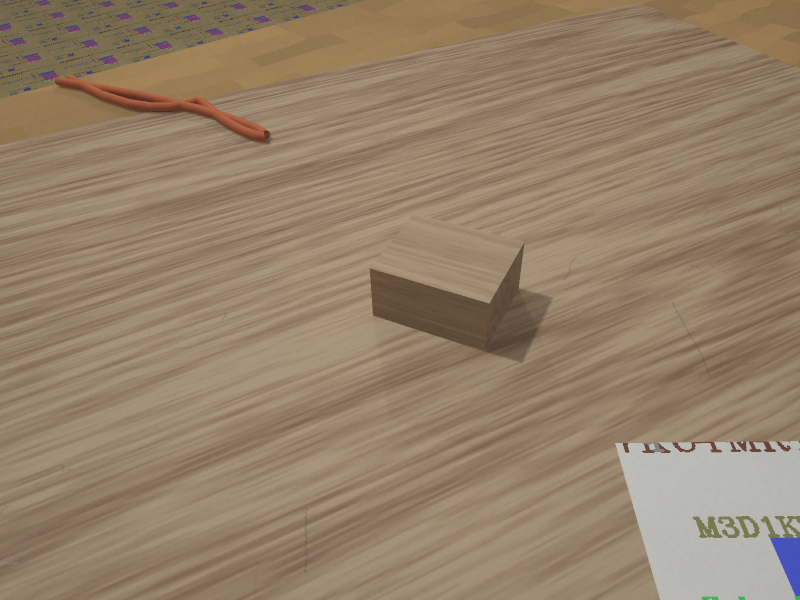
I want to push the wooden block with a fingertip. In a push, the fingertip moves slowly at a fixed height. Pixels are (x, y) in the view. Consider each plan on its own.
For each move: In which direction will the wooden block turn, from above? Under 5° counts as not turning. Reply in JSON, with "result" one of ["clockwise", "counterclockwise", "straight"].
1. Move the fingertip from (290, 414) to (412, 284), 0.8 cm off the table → {"result": "clockwise"}
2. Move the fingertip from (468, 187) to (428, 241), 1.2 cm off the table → {"result": "counterclockwise"}
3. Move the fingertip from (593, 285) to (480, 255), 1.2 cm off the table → {"result": "counterclockwise"}
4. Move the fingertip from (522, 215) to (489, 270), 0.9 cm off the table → {"result": "clockwise"}
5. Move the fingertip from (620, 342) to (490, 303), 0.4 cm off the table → {"result": "straight"}
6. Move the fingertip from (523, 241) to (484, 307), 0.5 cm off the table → {"result": "clockwise"}
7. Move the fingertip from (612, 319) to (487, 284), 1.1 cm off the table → {"result": "straight"}
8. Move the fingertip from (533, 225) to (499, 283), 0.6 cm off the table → {"result": "clockwise"}
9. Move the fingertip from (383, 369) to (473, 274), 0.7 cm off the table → {"result": "counterclockwise"}
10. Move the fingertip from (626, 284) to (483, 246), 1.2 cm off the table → {"result": "counterclockwise"}
